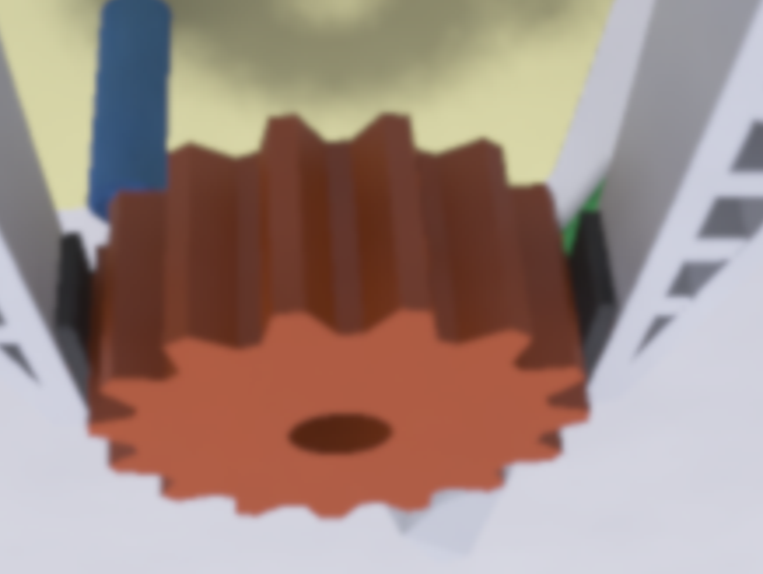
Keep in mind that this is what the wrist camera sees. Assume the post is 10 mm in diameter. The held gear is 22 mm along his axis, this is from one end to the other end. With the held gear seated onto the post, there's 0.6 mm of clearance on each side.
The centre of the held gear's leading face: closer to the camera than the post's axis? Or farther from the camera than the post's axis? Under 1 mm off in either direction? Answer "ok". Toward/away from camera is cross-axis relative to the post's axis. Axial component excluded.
Closer

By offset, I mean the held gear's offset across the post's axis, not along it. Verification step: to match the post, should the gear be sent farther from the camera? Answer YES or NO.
YES

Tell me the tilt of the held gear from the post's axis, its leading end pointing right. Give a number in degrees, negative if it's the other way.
0
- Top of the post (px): (126, 211)
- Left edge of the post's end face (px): (94, 212)
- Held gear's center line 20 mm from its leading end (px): (339, 418)
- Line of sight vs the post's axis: 56°
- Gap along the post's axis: 11.3 mm
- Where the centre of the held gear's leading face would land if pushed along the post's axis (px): (325, 176)
